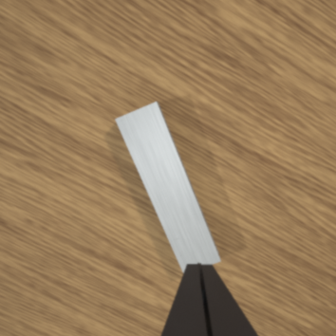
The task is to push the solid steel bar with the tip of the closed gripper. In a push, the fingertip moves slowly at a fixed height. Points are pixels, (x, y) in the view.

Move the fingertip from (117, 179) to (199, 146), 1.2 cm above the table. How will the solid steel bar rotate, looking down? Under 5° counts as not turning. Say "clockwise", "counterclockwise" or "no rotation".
clockwise
